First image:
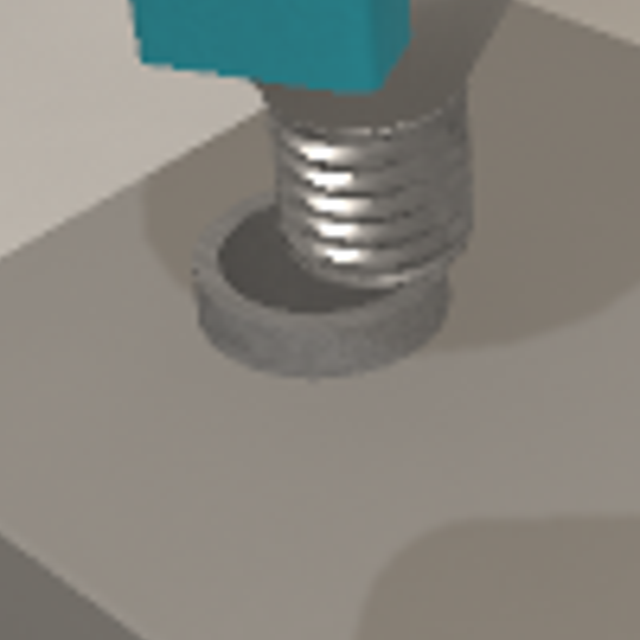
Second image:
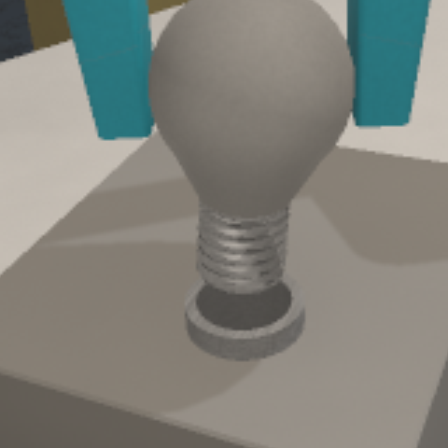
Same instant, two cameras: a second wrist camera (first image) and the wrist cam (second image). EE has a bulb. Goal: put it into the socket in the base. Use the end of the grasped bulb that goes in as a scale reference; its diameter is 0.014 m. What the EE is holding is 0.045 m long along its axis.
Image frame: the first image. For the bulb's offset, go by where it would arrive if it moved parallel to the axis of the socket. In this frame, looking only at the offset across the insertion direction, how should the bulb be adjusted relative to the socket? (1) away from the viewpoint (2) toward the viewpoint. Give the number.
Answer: 1
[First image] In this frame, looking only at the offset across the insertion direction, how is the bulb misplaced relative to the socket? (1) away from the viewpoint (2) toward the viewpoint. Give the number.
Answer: 2
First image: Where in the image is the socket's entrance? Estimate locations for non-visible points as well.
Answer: x=320, y=251
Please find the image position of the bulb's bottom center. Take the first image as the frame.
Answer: x=378, y=230
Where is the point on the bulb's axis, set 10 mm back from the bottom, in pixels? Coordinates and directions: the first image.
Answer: x=368, y=116
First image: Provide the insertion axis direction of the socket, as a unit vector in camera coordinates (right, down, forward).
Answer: [0.05, 0.83, 0.55]
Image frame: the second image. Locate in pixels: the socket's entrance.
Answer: x=244, y=299
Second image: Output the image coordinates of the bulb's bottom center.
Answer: x=240, y=269
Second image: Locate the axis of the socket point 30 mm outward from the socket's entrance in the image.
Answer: x=234, y=123
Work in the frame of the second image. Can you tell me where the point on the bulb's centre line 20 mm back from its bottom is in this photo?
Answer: x=247, y=156
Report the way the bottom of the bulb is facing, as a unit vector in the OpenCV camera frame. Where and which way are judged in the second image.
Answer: [-0.04, 0.83, 0.55]
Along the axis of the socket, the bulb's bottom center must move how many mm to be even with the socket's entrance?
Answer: 2 mm
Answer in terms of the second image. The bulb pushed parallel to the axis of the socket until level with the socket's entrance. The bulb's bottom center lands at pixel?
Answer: x=241, y=282
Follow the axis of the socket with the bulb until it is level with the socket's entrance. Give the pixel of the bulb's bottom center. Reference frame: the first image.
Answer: x=379, y=258
